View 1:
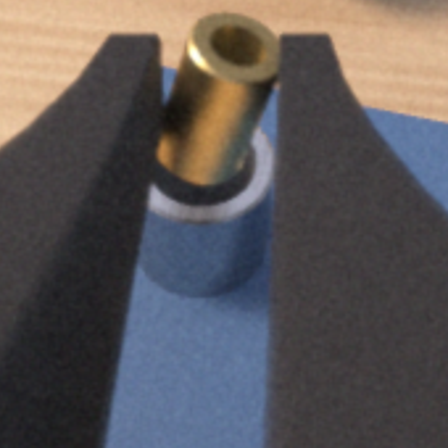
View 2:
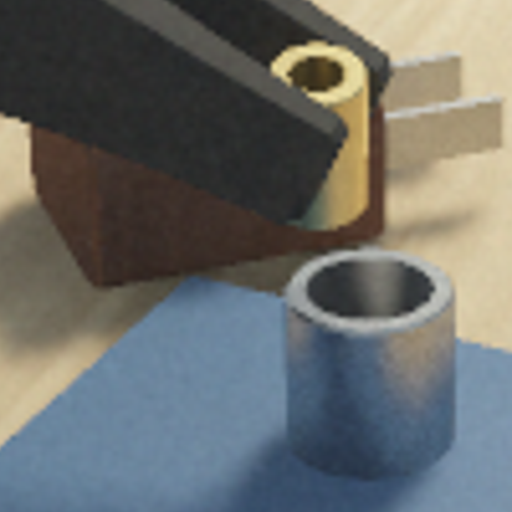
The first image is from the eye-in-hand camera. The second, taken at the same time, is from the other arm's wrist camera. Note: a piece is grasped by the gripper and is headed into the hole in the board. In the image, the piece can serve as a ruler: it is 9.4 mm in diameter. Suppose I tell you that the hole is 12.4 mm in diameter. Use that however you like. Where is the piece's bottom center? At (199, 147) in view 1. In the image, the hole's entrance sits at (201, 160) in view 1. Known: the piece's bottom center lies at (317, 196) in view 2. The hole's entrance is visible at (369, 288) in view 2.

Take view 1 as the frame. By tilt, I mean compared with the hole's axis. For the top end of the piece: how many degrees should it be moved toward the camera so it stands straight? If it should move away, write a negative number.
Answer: +3.8°

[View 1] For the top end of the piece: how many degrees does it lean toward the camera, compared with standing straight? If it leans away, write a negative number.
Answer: -3.8°
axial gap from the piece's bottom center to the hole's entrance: 9.2 mm
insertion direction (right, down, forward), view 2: [0.00, 0.93, 0.37]
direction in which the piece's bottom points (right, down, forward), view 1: [-0.29, 0.69, 0.66]
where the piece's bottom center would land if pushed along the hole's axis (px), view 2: (319, 282)
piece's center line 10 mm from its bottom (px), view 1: (224, 81)
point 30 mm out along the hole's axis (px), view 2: (366, 1)
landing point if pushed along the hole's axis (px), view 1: (199, 198)
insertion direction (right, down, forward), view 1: [-0.07, 0.66, 0.75]

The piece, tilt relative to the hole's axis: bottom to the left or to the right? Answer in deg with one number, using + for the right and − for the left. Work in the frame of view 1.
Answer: -13.1

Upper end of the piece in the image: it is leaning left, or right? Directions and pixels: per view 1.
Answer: right

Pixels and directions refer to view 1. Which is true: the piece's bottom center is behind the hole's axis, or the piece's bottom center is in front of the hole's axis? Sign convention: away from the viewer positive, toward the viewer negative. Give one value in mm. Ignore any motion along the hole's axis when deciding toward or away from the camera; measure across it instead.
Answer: -5.0

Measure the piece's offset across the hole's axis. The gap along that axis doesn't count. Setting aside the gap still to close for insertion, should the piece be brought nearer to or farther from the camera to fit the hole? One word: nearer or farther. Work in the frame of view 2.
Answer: nearer

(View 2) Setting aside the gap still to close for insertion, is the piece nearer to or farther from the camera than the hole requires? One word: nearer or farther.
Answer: farther
